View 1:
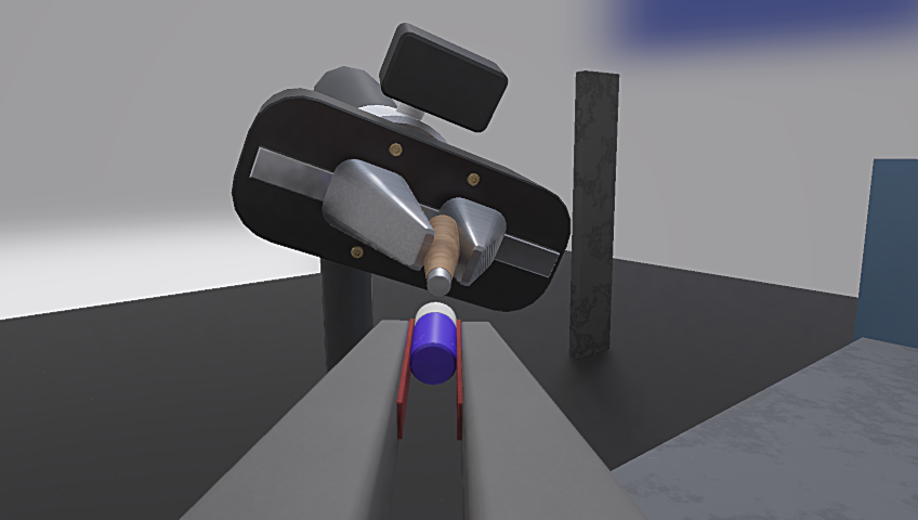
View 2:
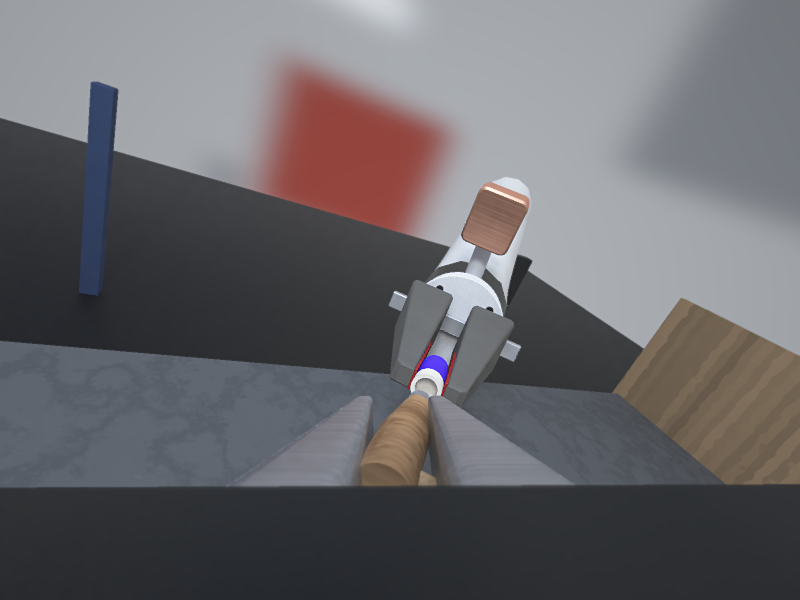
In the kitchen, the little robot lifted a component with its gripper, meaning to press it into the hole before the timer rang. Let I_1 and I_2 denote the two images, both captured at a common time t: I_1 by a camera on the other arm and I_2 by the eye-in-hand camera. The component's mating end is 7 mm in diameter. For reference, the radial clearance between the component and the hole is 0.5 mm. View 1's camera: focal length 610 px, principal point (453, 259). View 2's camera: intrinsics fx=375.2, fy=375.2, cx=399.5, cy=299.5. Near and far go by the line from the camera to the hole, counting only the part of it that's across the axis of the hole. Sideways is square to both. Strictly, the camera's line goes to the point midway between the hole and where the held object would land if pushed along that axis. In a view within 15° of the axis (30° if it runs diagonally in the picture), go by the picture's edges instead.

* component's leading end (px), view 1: (438, 286)
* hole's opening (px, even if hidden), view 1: (435, 321)
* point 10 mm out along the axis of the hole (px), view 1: (436, 306)
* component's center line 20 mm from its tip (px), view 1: (440, 260)
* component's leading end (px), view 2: (419, 401)
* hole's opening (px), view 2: (425, 389)
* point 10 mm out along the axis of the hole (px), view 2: (421, 400)
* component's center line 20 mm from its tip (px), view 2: (407, 429)
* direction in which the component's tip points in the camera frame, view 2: [0.20, -0.09, 0.97]
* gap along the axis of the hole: 17.6 mm
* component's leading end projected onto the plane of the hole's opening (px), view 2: (428, 380)
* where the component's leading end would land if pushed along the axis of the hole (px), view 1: (437, 310)

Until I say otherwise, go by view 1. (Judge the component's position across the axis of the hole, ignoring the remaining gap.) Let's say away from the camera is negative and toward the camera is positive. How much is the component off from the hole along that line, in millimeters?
+3.2 mm

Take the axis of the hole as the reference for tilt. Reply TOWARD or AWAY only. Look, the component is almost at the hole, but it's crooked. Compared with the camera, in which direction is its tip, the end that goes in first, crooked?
AWAY

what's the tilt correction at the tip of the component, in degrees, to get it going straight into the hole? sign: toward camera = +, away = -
+3°

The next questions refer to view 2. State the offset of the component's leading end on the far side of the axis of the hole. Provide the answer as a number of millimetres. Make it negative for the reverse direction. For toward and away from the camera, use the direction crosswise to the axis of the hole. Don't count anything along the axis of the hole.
-3.2

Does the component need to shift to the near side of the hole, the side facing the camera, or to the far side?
far
